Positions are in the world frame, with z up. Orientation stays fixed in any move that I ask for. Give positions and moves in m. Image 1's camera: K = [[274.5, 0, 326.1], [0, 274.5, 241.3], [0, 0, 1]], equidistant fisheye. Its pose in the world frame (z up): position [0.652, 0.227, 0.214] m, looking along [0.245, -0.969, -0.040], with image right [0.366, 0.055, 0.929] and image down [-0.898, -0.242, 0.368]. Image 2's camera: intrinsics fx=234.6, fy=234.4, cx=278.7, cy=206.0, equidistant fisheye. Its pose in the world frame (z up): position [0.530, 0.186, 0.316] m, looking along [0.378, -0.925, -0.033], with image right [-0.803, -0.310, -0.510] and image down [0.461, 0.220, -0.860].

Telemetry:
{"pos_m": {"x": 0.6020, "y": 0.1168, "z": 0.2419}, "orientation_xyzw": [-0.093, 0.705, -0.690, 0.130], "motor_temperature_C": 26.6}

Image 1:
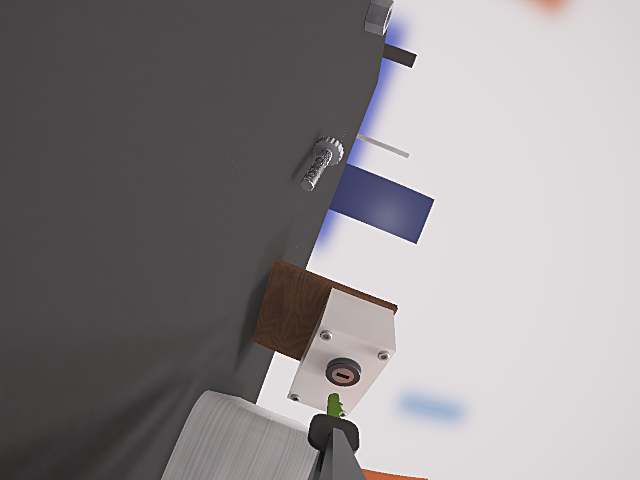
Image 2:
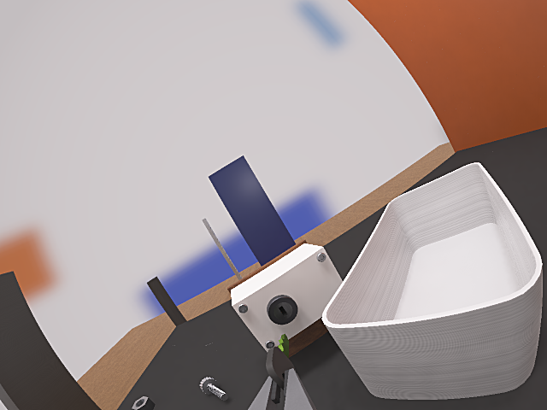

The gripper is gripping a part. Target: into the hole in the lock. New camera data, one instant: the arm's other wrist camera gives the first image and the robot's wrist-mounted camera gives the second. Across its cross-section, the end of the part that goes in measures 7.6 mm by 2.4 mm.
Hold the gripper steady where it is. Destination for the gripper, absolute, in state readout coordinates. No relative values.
{"x": 0.6020, "y": 0.1168, "z": 0.2419}

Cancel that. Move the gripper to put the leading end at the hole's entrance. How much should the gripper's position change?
{"x": 0.0068, "y": -0.0237, "z": 0.0041}
